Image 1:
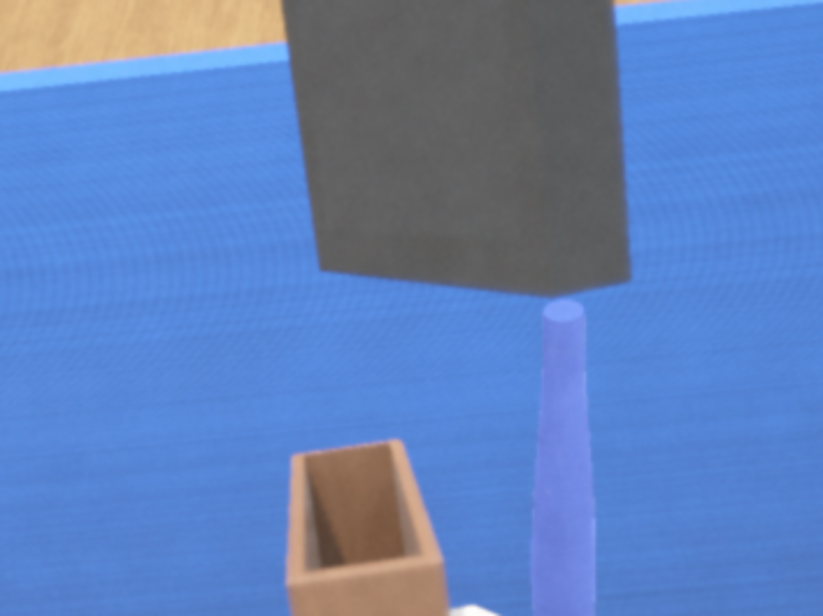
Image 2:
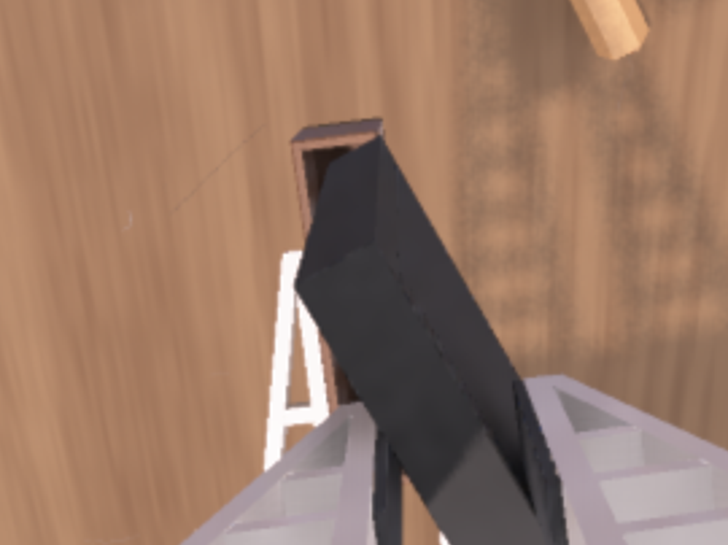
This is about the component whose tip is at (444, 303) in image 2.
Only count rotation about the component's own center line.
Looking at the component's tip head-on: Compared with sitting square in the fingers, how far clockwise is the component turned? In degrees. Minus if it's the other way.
22
